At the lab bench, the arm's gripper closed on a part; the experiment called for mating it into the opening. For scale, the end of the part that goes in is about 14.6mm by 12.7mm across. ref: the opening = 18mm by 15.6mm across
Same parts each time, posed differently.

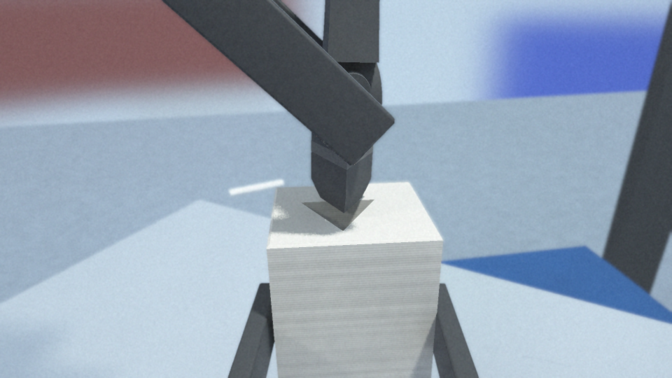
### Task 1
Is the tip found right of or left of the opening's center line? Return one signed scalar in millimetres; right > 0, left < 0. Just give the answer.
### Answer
1
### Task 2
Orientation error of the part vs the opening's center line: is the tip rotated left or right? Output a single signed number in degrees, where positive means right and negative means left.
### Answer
-2
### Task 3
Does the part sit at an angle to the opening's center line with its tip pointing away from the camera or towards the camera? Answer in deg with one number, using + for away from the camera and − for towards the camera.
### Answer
0
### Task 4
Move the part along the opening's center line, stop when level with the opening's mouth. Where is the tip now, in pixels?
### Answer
(342,206)

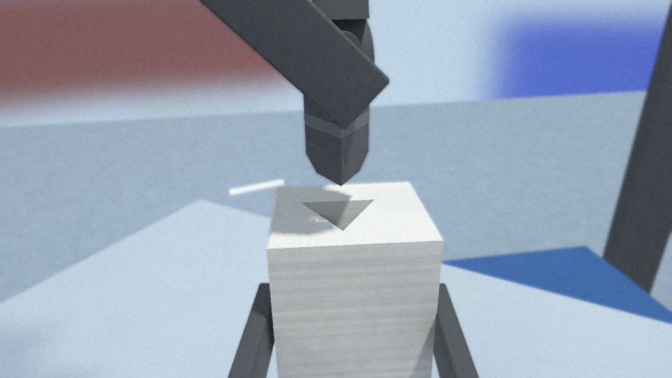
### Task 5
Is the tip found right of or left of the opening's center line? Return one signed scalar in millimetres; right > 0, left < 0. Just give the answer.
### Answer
0
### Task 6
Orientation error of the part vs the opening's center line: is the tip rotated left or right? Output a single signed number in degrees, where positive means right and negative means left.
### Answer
0
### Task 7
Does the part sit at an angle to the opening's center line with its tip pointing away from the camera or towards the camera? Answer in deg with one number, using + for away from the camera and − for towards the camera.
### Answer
0
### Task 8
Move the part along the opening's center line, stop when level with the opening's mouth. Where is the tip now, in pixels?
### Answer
(339,210)

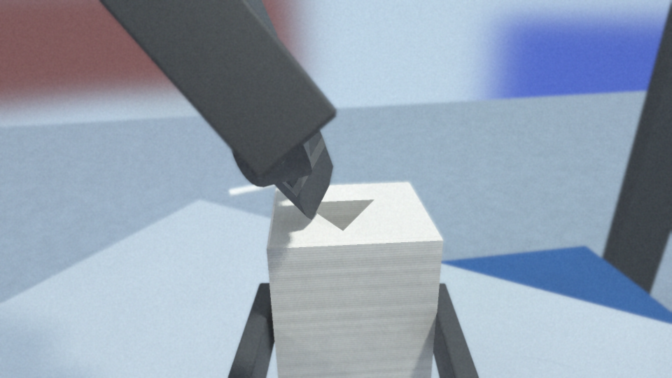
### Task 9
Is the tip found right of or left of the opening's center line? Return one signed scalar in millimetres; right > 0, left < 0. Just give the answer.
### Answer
-7
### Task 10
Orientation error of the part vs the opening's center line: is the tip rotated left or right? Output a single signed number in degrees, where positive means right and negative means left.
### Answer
14
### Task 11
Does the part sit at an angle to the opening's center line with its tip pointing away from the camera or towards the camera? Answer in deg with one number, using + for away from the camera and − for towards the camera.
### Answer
25
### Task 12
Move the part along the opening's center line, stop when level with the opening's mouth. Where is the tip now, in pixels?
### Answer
(310,212)

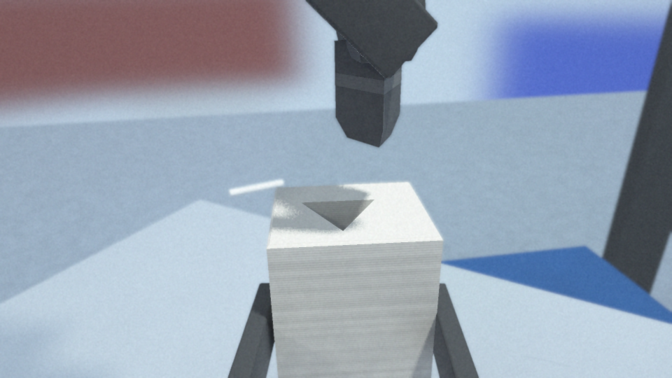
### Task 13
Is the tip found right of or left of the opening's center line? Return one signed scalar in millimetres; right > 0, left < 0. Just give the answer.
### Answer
7
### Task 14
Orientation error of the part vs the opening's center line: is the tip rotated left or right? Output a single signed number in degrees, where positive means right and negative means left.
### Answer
0
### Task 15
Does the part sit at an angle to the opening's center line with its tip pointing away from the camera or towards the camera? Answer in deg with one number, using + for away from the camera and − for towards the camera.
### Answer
0
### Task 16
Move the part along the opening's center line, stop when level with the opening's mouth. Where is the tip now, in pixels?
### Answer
(371,211)

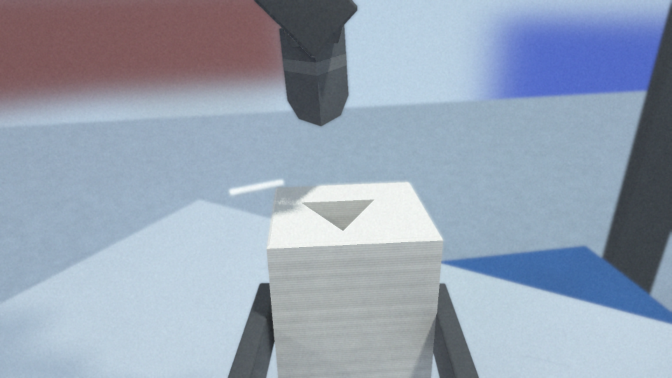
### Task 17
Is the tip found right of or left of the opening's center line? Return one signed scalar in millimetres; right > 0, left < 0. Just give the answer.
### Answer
-4
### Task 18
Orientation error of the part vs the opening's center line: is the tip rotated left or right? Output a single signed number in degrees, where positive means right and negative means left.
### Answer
3
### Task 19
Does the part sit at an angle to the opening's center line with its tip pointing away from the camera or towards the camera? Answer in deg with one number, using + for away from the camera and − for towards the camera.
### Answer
0
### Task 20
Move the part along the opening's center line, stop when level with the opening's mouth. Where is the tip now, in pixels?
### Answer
(322,198)

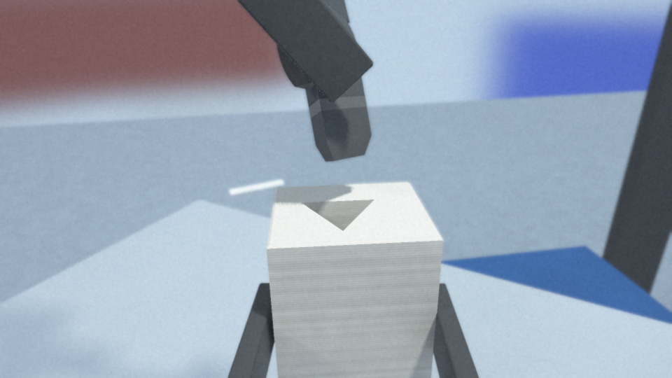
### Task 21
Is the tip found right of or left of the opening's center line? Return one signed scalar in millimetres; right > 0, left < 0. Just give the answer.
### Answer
1
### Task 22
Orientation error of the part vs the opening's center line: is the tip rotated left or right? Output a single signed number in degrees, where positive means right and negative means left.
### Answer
9
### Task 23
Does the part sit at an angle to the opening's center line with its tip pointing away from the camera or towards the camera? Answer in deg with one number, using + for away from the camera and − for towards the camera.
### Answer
-18
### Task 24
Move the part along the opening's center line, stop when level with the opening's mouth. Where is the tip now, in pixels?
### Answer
(342,199)
